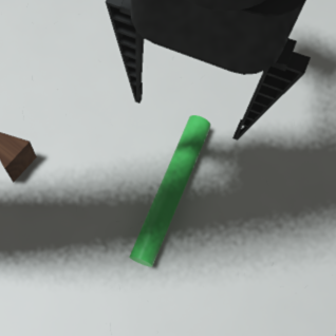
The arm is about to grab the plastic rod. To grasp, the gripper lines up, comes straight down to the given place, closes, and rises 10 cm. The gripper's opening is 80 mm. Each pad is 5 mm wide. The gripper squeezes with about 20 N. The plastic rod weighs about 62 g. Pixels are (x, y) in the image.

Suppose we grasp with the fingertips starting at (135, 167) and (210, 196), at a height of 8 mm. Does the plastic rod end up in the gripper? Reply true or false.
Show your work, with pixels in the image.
Way in: clear.
The fingers overlap it by 15 mm from their tips.
Width at the pads: 23 mm
Once gripped, the pads press on it head-on.
Weight: about 62 g
Center of mass: (171, 189), 9 mm horizontally from the middle of where it's gripped
The pads can hold that.
Answer: true
